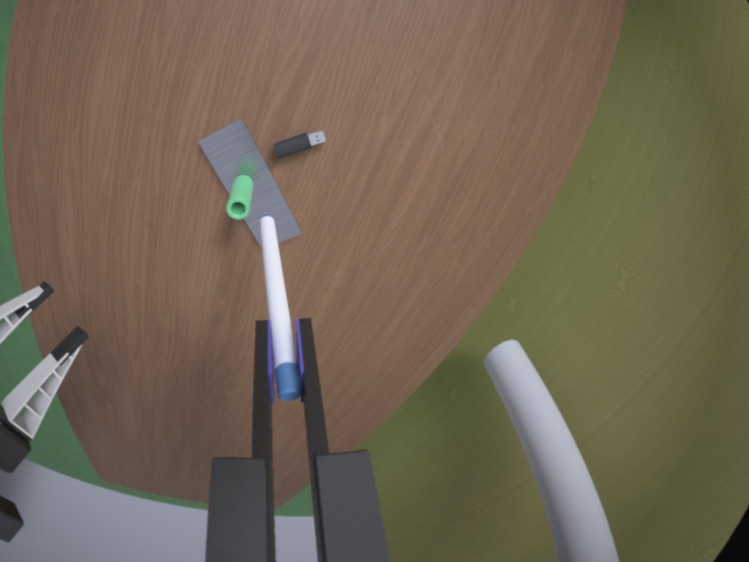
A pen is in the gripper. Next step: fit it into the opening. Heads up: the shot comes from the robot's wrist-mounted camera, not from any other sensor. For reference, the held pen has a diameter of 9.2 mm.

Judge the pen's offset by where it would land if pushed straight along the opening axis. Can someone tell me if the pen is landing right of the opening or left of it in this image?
It's landing right of it.
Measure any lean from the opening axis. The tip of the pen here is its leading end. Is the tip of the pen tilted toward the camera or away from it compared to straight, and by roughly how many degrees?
Toward the camera, 4°
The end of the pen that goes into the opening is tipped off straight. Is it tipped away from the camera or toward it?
toward
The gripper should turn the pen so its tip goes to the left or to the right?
So the tip goes to the right.
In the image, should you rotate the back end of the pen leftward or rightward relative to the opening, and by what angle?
Leftward, 5°
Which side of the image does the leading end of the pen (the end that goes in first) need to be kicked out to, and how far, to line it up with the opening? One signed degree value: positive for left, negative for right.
-5°
